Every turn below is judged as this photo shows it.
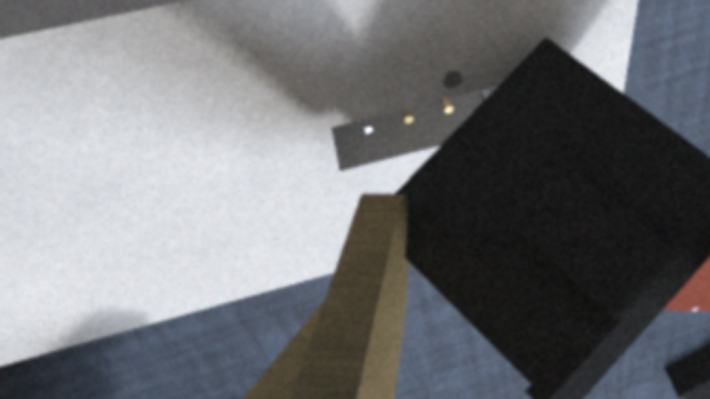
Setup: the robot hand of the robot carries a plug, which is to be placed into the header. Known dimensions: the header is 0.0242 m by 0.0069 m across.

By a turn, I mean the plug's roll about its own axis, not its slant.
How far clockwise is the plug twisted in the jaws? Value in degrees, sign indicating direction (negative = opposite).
-23
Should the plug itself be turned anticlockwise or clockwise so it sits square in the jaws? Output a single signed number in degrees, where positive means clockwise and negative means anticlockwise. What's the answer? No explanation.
+23
